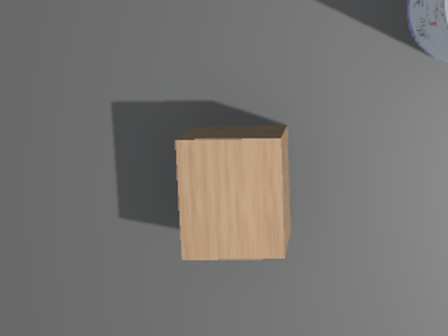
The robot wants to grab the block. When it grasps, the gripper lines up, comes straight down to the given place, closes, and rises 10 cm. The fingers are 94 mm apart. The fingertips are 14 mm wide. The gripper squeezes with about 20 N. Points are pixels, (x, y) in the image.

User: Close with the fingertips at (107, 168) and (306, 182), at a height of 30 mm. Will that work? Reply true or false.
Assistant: true
